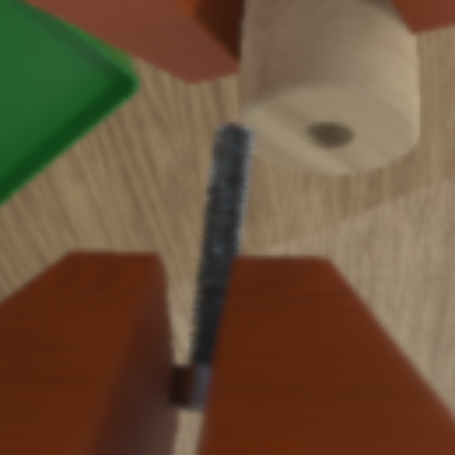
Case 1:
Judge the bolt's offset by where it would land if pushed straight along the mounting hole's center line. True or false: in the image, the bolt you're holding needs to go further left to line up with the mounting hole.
False

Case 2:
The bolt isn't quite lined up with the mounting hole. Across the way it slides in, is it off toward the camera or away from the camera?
toward

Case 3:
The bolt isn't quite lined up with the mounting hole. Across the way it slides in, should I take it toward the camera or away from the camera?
away

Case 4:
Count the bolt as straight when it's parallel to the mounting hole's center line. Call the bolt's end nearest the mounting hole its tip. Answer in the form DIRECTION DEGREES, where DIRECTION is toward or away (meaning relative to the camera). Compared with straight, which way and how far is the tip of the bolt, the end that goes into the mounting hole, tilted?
toward 8

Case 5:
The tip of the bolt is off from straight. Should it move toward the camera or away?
away

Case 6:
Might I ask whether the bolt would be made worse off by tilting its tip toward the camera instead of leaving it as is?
Yes

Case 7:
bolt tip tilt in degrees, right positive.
3

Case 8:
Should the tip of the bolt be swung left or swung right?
It should be swung left.

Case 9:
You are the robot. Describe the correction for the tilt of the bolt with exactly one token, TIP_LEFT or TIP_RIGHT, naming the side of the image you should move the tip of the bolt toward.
TIP_LEFT
